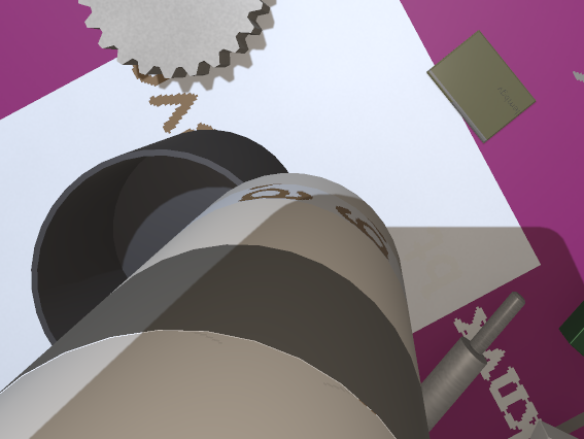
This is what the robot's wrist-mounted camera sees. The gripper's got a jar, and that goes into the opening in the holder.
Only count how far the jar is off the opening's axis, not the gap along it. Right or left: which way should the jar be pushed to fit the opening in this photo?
It should be pushed to the left.
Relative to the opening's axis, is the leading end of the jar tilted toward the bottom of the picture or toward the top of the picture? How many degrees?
0 deg
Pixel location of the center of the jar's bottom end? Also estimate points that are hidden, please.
(291, 281)
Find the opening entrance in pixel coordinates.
(158, 276)
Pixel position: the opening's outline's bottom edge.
(158, 397)
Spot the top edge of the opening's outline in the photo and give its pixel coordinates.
(157, 155)
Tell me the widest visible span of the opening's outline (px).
241 px
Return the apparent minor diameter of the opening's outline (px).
239 px
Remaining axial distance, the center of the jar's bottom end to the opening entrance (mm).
1 mm
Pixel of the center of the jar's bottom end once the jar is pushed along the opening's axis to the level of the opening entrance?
(292, 278)
